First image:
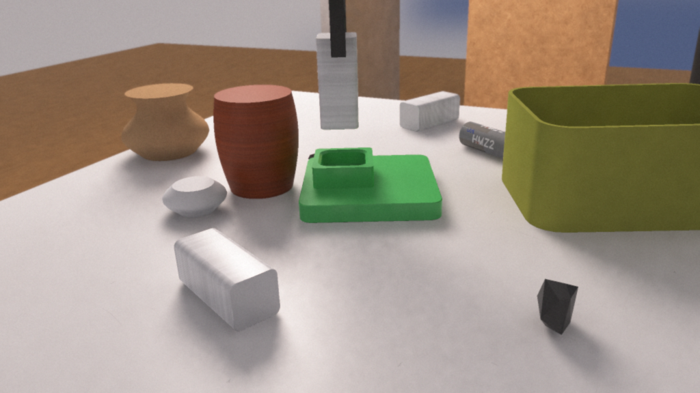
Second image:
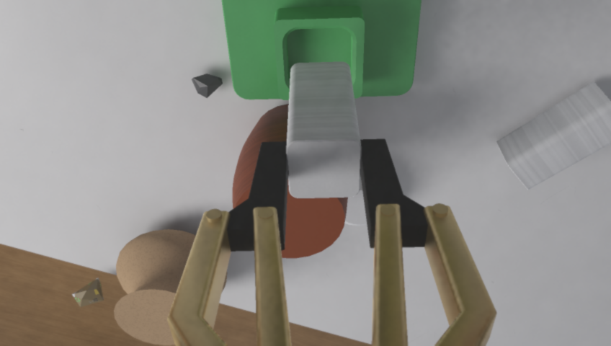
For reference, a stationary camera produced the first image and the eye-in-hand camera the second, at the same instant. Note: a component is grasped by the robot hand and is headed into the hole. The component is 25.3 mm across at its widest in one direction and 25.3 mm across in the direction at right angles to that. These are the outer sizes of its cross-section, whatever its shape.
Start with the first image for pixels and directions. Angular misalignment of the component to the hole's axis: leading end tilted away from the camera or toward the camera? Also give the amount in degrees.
Away, 0.3°
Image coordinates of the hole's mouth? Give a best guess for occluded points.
(343, 157)
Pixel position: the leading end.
(340, 124)
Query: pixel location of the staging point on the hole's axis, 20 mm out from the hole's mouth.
(342, 129)
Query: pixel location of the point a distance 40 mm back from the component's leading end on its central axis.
(337, 64)
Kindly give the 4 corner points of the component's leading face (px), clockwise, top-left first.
(322, 119), (358, 118), (358, 129), (320, 130)
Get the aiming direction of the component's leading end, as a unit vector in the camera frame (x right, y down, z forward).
[0.03, 0.92, 0.40]
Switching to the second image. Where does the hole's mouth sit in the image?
(319, 61)
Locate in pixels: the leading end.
(320, 88)
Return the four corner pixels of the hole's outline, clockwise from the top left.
(285, 30), (353, 28), (351, 89), (288, 90)
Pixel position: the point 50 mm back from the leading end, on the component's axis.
(323, 156)
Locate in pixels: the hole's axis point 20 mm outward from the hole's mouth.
(320, 81)
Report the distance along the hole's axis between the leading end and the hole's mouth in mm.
23.7 mm
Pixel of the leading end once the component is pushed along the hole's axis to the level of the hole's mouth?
(319, 64)
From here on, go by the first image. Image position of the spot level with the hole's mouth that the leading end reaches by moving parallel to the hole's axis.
(341, 157)
